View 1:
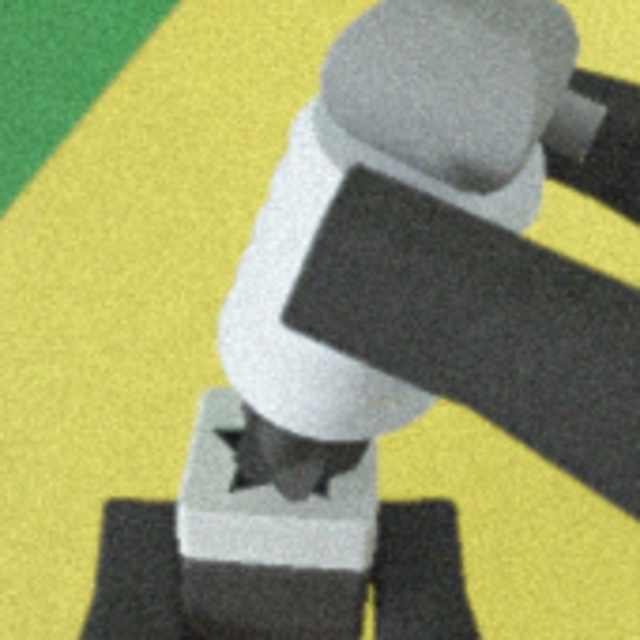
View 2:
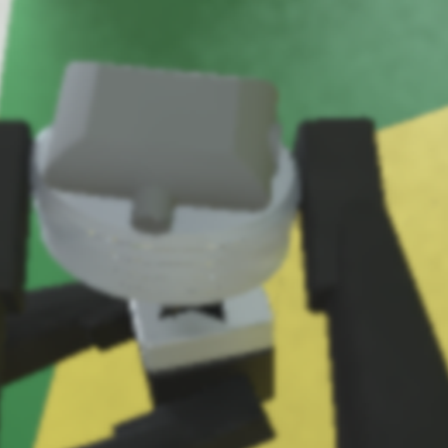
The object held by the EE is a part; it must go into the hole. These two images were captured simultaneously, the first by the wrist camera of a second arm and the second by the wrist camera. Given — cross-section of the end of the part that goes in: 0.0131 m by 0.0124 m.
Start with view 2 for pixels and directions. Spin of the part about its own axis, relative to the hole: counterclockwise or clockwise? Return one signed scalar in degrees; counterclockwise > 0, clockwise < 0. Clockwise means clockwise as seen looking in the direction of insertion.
-18.2
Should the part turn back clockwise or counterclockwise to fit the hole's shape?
counterclockwise
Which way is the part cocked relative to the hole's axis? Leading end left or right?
left
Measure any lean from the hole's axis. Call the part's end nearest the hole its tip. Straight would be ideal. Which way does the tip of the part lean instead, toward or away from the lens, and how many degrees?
Away from the lens, 17.3°
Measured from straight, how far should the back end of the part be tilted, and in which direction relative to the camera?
17.3°, away from the camera
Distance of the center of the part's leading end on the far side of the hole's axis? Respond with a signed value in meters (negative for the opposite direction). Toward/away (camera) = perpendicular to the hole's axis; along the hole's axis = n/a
-0.0004
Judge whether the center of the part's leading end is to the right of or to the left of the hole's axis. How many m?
left, 0.0047 m
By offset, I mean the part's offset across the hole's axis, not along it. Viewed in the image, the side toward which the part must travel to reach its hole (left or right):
Right
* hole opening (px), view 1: (284, 450)
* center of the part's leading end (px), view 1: (280, 472)
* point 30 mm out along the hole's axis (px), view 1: (291, 196)
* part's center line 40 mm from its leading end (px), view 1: (438, 125)
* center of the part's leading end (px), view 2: (165, 287)
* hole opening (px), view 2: (196, 287)
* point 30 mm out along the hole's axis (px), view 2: (182, 148)
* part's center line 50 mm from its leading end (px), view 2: (163, 116)
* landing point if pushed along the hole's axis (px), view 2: (166, 292)
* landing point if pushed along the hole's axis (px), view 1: (279, 481)
